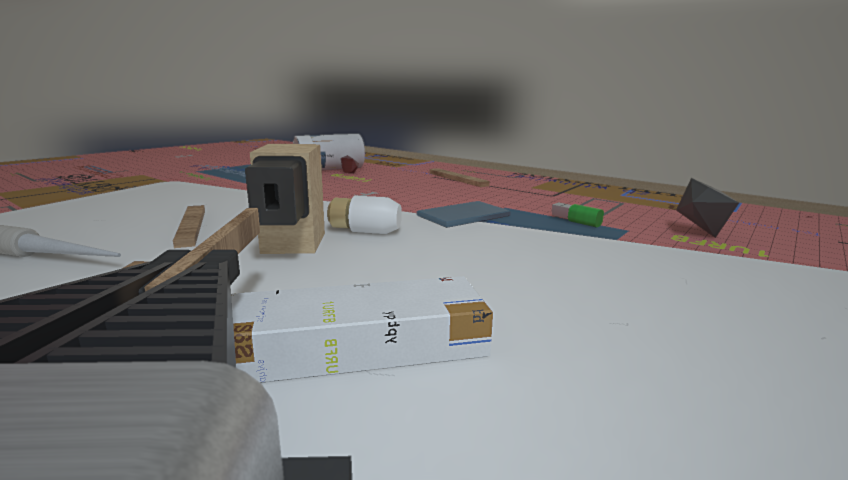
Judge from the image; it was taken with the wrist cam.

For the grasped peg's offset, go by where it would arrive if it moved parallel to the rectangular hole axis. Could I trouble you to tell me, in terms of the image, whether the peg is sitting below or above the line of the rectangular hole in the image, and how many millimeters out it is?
Below, 3.5 mm
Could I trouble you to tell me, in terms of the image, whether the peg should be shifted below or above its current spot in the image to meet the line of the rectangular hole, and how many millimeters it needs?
Above, 3.5 mm
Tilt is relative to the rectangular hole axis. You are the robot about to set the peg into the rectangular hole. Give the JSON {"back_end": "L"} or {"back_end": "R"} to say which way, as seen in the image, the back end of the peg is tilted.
{"back_end": "L"}
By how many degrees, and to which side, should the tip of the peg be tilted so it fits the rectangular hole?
2° to the left
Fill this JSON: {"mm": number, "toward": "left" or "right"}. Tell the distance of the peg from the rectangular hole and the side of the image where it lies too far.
{"mm": 0.9, "toward": "left"}
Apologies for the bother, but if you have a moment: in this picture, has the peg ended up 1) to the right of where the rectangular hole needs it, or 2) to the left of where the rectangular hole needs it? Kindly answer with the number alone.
2
